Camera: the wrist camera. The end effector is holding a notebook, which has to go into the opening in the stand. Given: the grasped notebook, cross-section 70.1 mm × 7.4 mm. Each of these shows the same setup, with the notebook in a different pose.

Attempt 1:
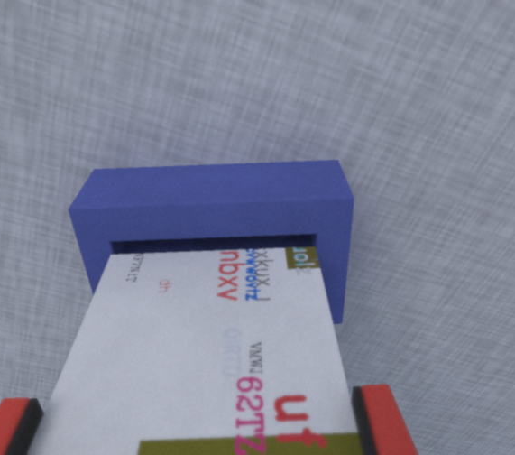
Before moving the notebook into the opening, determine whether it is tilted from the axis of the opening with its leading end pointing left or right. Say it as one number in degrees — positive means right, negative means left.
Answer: 0.0
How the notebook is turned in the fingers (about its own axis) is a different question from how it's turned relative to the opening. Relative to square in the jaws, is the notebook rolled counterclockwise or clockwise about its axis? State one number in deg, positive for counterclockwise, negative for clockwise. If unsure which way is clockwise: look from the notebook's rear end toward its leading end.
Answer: 0.0
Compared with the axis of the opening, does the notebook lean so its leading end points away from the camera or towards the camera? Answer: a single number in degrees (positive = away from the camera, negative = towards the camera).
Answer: 0.0
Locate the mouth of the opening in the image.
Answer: (214, 250)
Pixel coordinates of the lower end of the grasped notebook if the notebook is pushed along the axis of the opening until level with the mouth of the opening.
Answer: (214, 250)

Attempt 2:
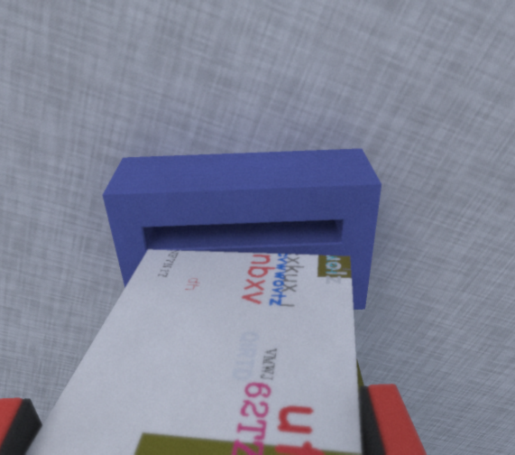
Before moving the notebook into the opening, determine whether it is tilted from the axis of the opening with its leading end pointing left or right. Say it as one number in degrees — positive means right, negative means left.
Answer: 9.3
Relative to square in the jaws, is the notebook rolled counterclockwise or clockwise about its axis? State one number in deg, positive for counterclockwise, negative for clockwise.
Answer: 1.6
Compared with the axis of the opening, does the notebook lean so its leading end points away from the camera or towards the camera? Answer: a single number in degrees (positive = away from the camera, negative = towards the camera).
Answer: 0.4
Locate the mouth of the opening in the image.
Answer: (243, 235)
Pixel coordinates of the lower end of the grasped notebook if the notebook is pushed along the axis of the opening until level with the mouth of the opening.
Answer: (247, 241)

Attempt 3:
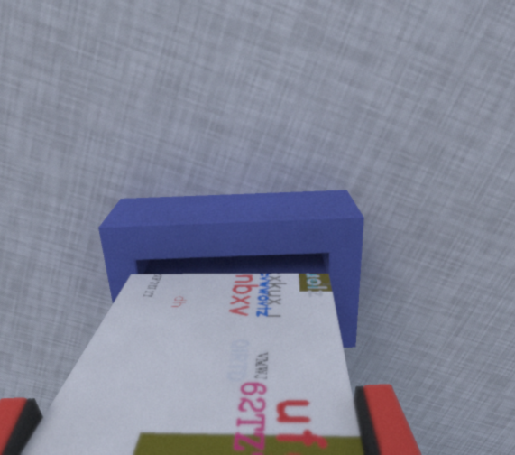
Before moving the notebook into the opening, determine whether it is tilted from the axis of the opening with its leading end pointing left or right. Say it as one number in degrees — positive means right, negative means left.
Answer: 3.8
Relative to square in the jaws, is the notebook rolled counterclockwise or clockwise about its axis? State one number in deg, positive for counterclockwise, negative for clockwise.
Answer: 0.0
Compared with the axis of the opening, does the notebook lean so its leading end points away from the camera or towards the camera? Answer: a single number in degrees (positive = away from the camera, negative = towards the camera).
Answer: -0.7
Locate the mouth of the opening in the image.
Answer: (233, 268)
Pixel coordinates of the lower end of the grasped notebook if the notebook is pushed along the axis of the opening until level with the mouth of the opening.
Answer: (230, 268)

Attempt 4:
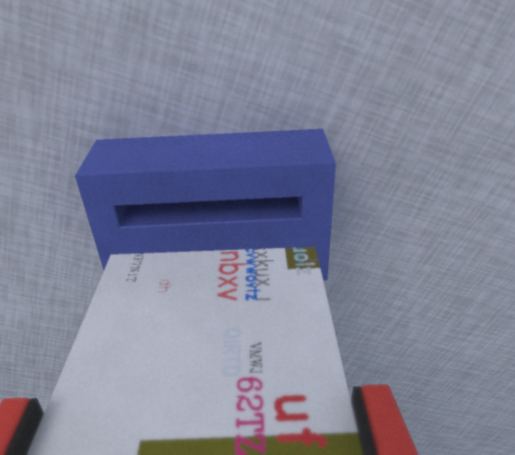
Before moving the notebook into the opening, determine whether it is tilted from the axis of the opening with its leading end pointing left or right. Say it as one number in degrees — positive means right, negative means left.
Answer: 0.9
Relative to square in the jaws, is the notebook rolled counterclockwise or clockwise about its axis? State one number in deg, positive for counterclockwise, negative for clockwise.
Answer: 0.0
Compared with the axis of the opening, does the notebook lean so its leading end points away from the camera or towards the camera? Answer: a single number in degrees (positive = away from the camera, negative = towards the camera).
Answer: 2.7
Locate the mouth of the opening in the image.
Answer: (209, 212)
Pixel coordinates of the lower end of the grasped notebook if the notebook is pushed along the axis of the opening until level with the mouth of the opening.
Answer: (216, 216)

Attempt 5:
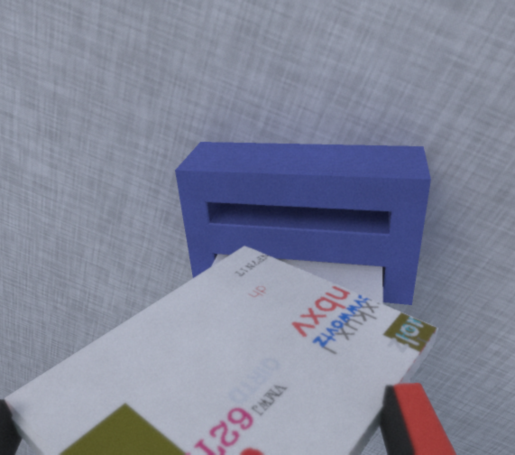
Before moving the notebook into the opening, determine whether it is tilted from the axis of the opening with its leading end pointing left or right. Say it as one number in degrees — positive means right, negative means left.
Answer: 26.6
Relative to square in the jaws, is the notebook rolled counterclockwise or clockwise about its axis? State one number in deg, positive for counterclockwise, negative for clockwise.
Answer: -1.4
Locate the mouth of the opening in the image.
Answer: (295, 218)
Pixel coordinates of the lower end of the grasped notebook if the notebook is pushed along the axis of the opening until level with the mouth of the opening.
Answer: (337, 229)

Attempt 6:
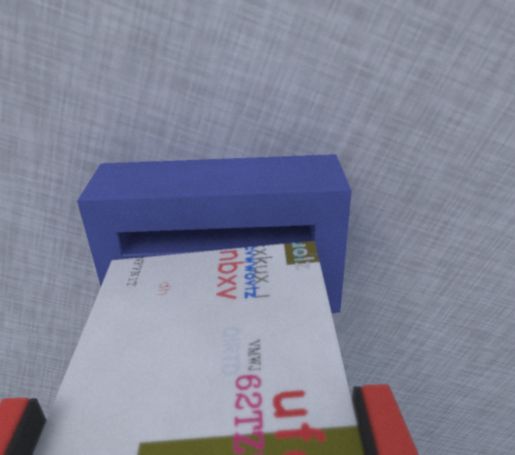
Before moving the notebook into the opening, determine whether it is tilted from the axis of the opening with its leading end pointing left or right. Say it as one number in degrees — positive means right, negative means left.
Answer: 0.0
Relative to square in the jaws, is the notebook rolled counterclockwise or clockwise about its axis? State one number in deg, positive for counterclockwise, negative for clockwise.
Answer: 4.0
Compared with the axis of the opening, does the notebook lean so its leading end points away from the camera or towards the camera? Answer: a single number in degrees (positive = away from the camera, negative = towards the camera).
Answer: 0.0
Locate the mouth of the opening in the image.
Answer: (217, 240)
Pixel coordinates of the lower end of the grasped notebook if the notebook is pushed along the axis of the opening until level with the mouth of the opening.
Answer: (215, 238)

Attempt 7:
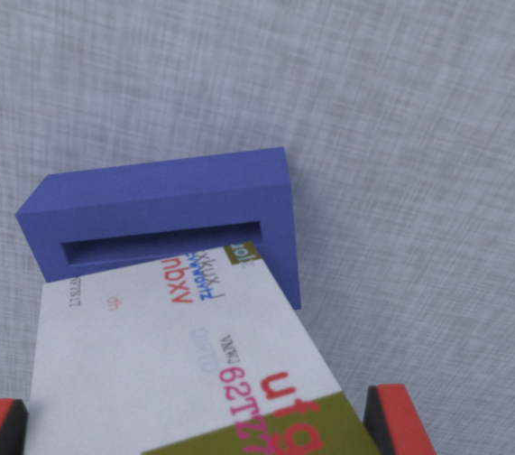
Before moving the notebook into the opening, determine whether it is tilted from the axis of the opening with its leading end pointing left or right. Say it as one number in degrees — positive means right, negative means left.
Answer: -15.5
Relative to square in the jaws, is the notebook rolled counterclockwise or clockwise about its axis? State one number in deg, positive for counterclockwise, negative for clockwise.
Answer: 0.2
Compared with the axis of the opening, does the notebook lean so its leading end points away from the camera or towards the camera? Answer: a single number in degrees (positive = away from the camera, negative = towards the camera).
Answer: 7.5
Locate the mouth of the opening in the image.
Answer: (162, 244)
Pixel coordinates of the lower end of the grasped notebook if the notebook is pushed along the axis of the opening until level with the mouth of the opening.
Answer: (159, 249)

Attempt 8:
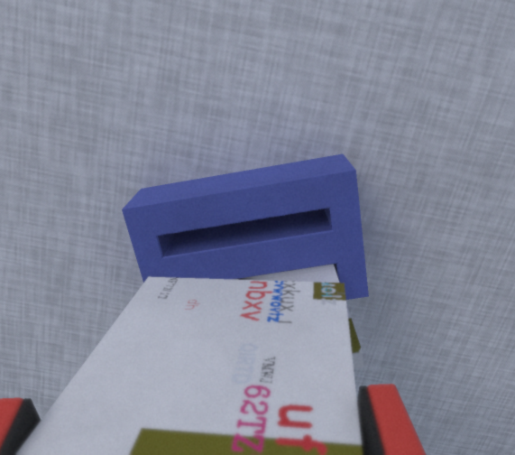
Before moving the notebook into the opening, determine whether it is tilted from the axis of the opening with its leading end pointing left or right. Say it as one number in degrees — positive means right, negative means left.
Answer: 6.3
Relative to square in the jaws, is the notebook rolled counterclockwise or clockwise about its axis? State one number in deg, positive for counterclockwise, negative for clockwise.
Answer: -0.1
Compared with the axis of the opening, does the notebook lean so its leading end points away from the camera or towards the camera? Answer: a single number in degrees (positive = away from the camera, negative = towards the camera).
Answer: -1.3
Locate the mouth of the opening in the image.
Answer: (244, 233)
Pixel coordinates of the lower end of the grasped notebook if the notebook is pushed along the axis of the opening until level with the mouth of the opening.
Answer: (247, 252)
